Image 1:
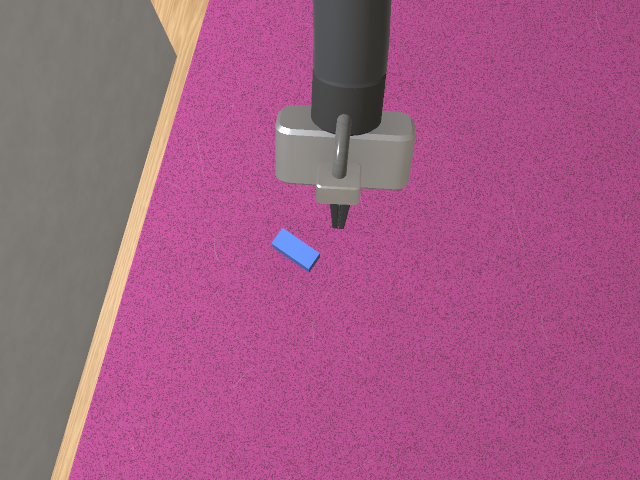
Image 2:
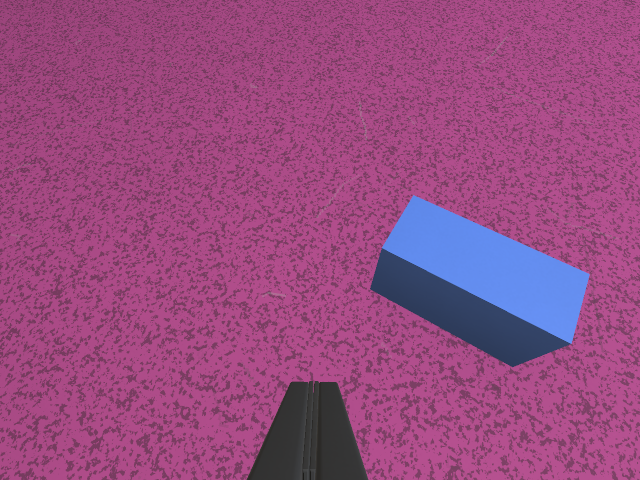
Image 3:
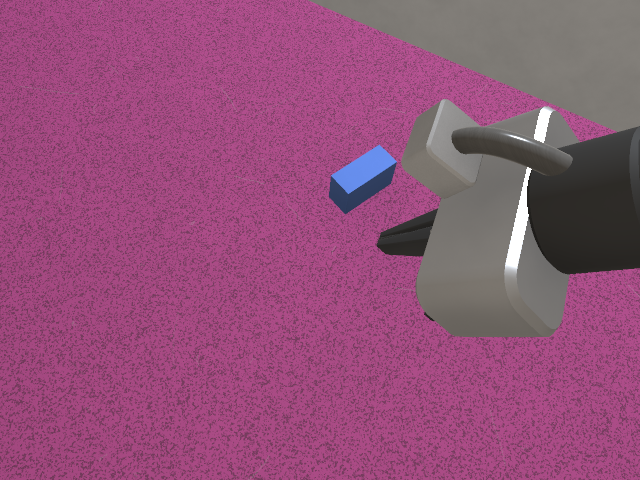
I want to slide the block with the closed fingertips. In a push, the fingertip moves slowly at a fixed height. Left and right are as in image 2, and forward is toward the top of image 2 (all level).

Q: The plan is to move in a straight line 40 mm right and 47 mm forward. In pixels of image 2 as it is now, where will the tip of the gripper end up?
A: [434, 247]

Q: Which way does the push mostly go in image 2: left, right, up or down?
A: up

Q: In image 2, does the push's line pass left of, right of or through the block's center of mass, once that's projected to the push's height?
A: Left of it

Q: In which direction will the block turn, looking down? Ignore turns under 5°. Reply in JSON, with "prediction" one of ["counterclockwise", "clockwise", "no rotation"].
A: {"prediction": "clockwise"}
